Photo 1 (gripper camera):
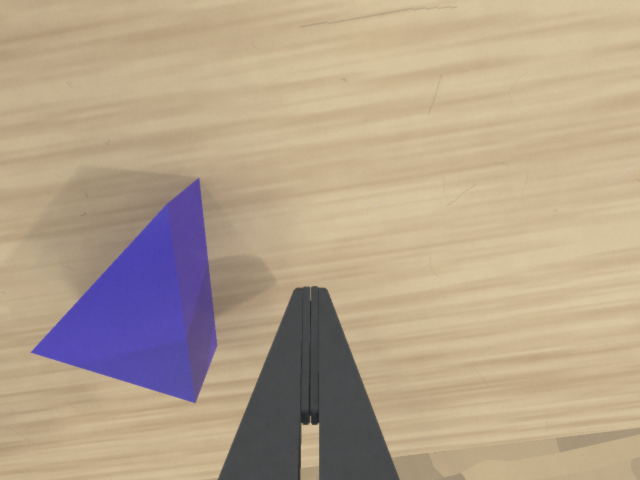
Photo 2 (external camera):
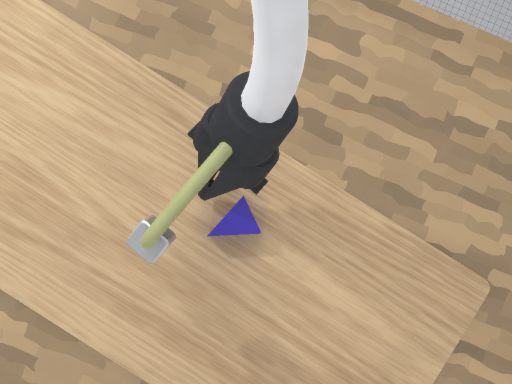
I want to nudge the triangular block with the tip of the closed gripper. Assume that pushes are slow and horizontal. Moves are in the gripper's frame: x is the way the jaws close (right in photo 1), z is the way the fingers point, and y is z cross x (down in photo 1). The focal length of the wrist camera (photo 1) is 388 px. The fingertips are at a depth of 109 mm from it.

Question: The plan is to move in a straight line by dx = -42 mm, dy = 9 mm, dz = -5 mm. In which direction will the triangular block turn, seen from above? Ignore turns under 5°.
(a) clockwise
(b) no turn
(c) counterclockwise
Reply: a

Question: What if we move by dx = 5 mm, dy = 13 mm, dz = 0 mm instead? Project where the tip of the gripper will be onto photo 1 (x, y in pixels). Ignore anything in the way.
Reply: (329, 317)

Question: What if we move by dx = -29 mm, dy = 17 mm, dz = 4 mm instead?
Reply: (221, 313)
